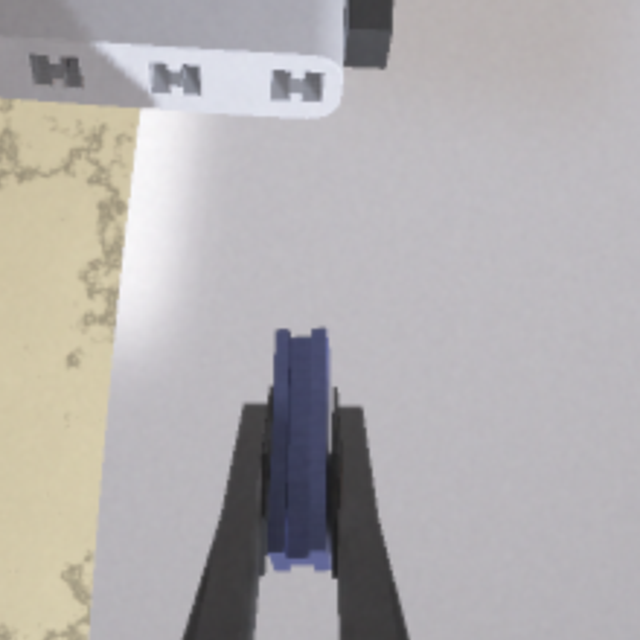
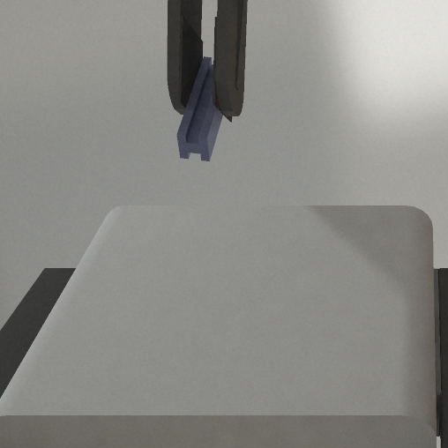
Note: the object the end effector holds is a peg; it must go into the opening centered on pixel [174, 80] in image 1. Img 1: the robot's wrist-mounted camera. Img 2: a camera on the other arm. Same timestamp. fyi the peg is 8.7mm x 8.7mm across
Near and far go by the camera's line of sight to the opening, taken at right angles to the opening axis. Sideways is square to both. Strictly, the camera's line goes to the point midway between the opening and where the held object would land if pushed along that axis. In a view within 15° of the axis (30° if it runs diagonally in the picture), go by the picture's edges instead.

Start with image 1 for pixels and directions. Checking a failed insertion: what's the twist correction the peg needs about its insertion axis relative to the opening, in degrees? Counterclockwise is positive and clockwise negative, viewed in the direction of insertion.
-8.8°
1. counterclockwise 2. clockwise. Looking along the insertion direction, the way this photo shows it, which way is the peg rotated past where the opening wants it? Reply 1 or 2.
1
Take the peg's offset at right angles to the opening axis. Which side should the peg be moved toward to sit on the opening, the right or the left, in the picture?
left
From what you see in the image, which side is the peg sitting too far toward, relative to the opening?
The right
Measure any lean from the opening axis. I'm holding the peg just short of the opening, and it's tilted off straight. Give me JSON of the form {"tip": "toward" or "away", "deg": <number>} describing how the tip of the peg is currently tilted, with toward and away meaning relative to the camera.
{"tip": "away", "deg": 9.3}
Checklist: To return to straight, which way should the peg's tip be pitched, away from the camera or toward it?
The tip should be pitched 9.3° toward the camera.
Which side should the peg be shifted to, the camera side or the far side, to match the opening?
The camera side, 3.6 mm.
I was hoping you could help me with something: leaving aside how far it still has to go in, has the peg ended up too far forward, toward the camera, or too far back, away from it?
back
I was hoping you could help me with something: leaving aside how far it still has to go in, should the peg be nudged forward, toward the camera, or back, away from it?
forward
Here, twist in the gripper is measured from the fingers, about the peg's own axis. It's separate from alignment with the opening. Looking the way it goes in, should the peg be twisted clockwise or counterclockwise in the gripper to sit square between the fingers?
It should be twisted clockwise in the gripper.
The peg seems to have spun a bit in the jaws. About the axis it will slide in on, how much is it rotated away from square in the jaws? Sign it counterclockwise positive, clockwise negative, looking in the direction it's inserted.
6.7°
